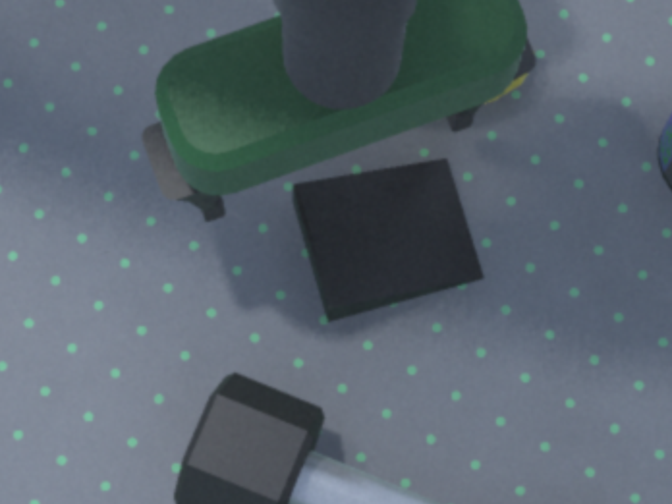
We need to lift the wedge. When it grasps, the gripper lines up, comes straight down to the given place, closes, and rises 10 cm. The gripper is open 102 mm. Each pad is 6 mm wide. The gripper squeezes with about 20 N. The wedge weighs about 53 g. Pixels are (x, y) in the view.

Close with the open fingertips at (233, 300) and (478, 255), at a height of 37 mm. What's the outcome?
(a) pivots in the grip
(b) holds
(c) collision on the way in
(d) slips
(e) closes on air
e
